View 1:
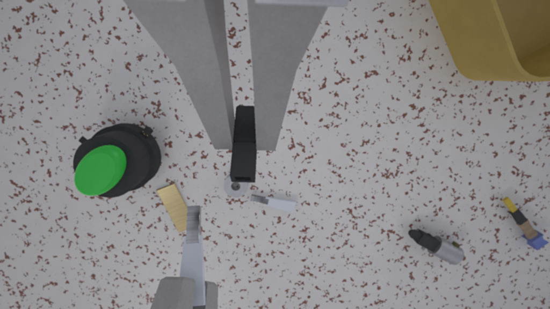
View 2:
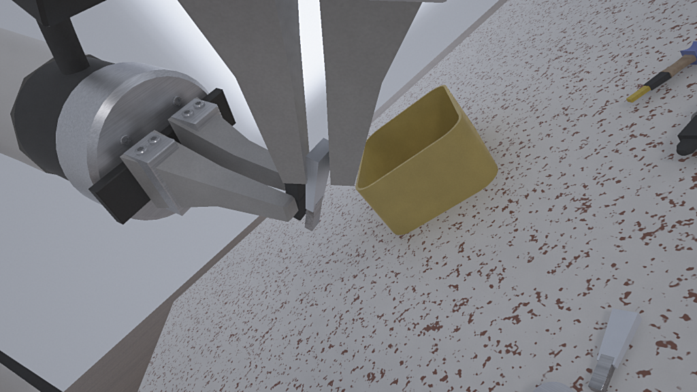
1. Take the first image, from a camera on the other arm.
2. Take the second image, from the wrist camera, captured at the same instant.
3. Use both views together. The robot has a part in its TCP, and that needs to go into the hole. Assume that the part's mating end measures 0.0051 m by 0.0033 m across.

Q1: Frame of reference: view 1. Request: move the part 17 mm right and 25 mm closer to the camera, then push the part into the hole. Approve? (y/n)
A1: No. Tilt the part's tail end 6° left, pivoting on its leading end. Then make that move, and slide it straight in.
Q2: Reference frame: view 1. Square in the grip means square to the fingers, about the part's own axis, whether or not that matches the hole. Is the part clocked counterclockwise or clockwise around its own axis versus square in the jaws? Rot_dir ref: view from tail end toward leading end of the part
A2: clockwise
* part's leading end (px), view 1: [194, 206]
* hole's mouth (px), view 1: [242, 179]
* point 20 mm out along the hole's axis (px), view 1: [238, 235]
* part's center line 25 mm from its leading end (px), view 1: [192, 270]
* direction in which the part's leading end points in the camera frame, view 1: [-0.07, -0.92, 0.39]
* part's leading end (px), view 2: [311, 224]
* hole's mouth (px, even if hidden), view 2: [296, 171]
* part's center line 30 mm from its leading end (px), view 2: [318, 167]
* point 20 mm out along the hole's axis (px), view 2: [293, 136]
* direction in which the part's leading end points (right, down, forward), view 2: [-0.14, 0.64, 0.75]
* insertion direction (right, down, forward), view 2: [-0.05, 0.60, 0.80]
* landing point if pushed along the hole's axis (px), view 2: [312, 231]
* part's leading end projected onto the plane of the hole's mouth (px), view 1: [195, 195]
